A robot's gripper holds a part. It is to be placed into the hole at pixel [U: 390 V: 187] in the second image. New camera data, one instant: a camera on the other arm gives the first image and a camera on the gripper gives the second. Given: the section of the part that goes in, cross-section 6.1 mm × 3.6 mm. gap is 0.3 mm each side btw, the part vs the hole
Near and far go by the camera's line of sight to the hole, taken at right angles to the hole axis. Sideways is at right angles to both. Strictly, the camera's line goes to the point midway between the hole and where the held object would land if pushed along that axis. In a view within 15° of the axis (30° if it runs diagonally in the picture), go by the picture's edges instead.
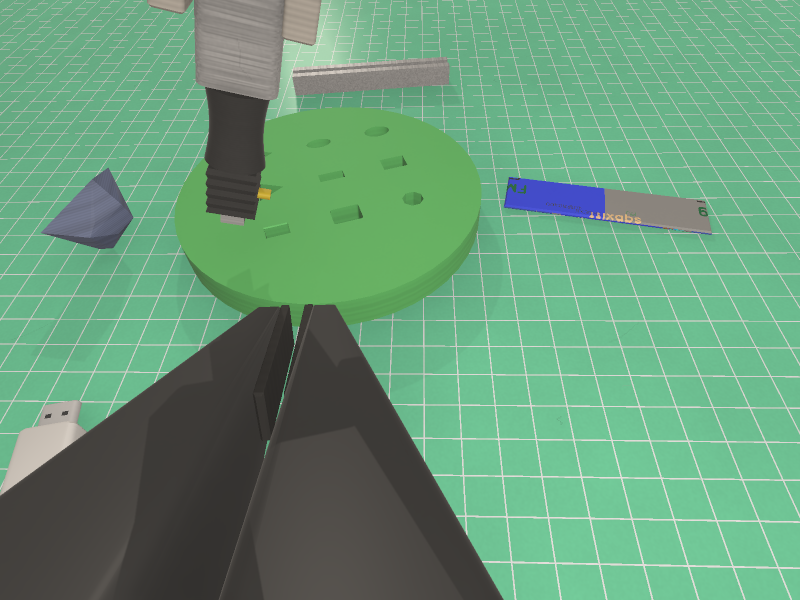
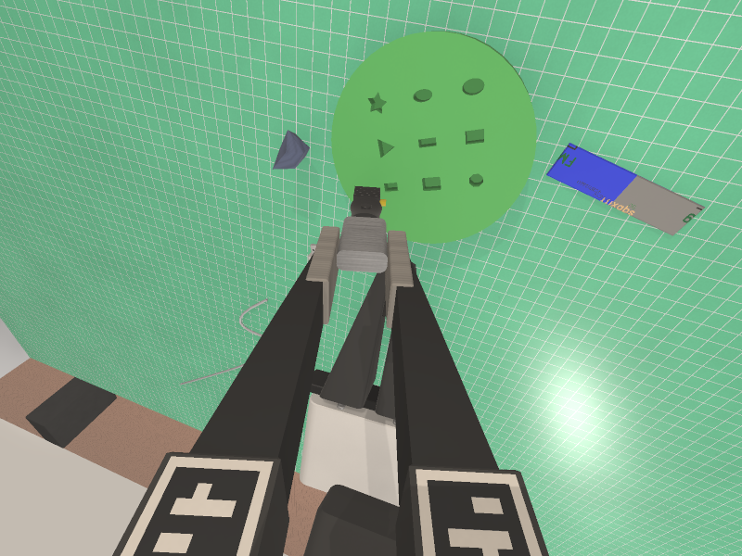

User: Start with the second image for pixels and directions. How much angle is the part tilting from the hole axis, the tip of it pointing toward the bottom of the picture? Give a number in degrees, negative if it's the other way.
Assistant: 3
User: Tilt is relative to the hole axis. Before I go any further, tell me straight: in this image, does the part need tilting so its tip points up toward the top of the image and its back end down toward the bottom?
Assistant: Yes
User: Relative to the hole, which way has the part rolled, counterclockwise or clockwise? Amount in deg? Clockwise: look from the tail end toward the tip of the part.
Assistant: clockwise, 14 degrees
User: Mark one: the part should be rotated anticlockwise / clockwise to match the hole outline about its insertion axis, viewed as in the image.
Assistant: anticlockwise
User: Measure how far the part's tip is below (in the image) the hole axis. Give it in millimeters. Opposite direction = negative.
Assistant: 2
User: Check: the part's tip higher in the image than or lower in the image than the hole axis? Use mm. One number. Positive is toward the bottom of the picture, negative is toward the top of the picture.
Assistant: 2
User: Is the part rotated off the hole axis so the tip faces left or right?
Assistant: left
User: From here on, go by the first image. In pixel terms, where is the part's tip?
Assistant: (233, 220)
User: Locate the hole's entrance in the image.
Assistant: (276, 230)
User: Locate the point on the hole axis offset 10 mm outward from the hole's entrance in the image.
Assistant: (268, 203)
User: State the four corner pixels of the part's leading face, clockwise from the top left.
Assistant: (222, 214), (245, 218), (243, 226), (220, 222)
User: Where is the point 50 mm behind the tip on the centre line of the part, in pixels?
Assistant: (240, 31)
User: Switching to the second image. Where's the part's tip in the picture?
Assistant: (367, 194)
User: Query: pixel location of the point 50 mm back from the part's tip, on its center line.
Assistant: (363, 239)
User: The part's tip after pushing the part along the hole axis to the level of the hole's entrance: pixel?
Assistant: (371, 189)
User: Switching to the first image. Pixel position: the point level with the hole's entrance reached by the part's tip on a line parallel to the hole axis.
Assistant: (240, 239)
